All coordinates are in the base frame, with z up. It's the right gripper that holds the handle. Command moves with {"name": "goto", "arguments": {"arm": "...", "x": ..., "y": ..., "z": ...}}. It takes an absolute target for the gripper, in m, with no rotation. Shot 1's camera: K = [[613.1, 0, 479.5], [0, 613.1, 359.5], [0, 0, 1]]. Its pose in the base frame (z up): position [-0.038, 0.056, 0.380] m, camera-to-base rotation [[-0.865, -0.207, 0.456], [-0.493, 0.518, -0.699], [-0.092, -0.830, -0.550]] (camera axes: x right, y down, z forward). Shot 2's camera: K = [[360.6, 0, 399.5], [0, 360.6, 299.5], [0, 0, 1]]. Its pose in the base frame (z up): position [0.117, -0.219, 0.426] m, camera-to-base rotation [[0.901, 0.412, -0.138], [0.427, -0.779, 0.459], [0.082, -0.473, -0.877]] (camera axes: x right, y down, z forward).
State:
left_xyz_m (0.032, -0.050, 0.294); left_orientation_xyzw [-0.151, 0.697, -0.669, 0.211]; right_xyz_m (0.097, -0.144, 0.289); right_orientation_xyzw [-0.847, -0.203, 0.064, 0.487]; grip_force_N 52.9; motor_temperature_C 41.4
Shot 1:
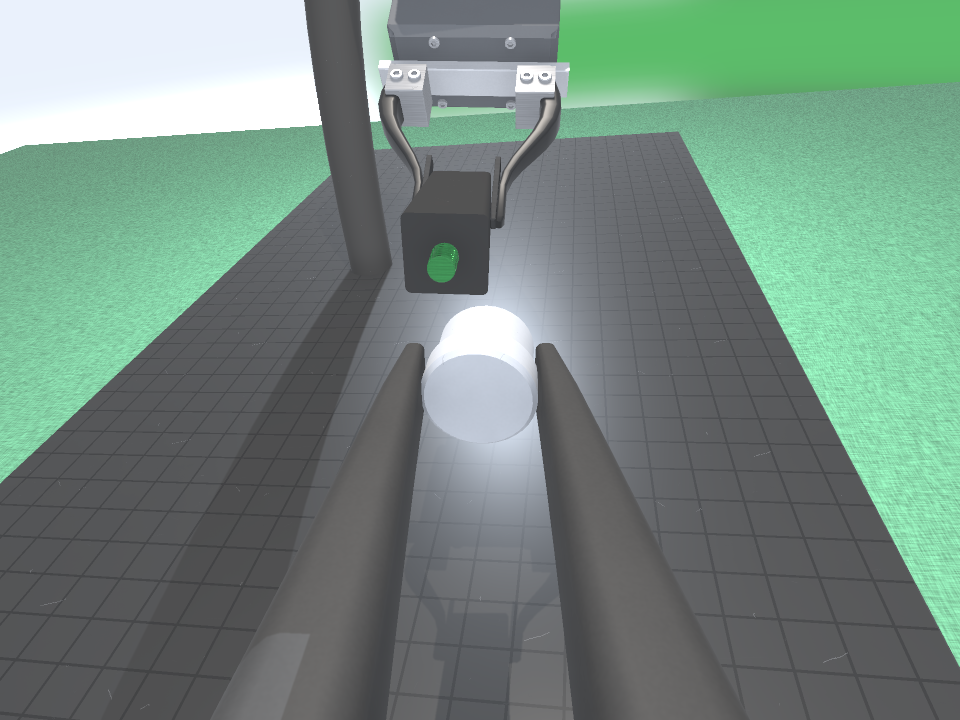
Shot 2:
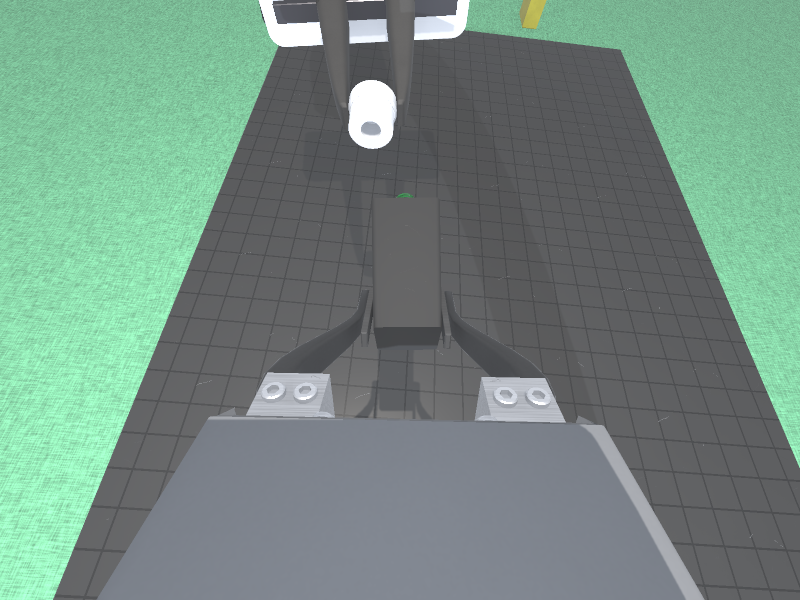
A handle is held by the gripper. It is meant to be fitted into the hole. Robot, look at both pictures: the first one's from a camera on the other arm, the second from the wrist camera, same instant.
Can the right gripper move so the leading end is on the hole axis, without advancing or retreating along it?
{"name": "goto", "arguments": {"arm": "right", "x": 0.079, "y": -0.152, "z": 0.288}}

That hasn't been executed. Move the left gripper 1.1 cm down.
{"name": "goto", "arguments": {"arm": "left", "x": 0.032, "y": -0.050, "z": 0.283}}
